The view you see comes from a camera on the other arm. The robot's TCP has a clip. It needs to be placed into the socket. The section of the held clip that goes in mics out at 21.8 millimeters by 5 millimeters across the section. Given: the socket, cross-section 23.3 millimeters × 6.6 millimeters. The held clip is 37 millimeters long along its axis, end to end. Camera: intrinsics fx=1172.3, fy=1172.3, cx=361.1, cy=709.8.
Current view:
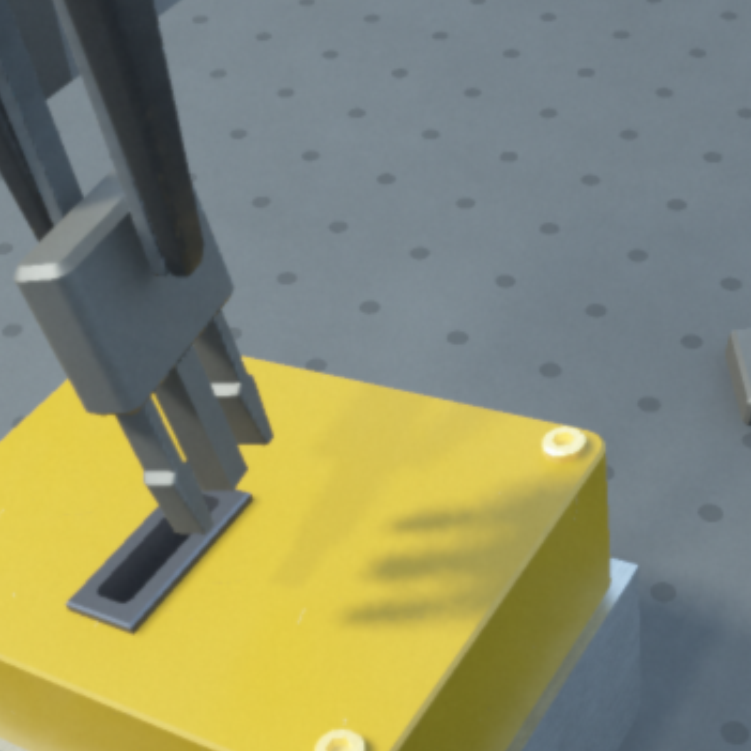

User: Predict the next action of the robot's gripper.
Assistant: Tilt the clip's back end 4.1° to the right and 5.4° toward the viewer, pivoting on its leading end. Roll it 9.6° clockwise, as seen from its back end. Move the clip 12 mm to the left and 14 mm away from the viewer. Then slide it straight in.
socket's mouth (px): (159, 545)
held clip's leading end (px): (226, 482)
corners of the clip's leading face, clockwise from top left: (243, 435), (275, 435), (207, 534), (174, 533)
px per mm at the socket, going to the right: 6.9
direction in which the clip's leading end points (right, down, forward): [0.29, 0.66, 0.70]
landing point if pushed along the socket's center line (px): (260, 576)
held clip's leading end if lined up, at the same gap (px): (119, 454)
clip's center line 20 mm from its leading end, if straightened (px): (177, 348)
